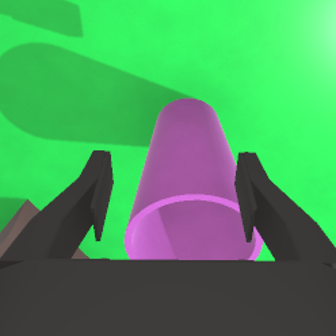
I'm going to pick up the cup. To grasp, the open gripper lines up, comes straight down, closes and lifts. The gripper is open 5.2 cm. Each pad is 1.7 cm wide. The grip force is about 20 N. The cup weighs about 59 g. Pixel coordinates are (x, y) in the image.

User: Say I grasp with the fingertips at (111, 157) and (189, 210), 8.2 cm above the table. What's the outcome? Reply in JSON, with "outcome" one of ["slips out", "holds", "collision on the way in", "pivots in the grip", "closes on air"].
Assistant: {"outcome": "holds"}
